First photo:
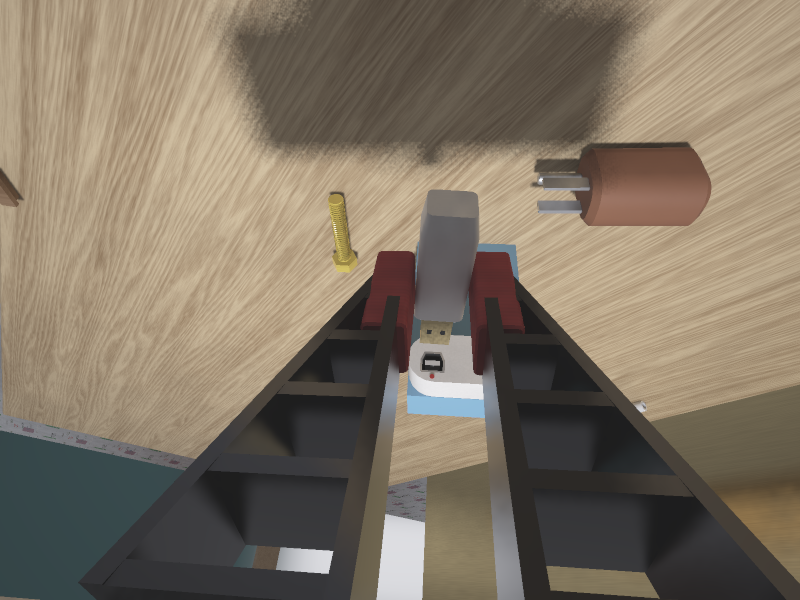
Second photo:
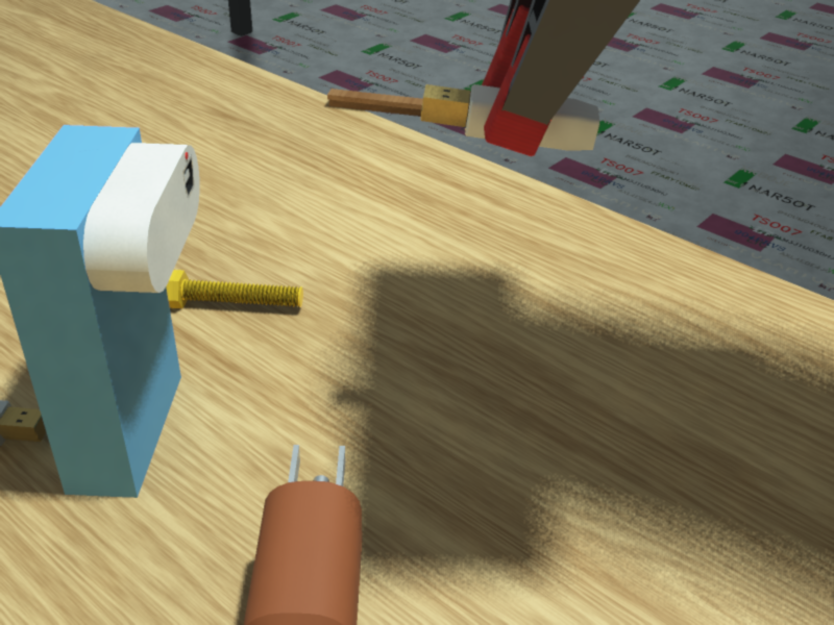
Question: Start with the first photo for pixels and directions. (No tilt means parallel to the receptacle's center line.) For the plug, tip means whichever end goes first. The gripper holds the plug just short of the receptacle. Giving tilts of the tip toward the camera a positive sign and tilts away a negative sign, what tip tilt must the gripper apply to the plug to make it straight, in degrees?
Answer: -5.1°
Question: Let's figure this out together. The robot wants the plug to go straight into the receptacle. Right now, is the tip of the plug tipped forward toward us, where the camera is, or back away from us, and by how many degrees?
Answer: Forward toward us, 5.1 degrees.
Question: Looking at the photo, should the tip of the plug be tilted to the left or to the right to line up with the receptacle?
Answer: To the right.
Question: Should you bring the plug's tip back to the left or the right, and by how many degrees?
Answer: The right, 2.9°
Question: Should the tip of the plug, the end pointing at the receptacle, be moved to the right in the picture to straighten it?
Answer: Yes
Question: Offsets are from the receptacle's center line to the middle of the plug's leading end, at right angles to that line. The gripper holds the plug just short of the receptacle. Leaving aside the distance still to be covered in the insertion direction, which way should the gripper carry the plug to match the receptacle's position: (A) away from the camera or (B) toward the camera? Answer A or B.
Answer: A
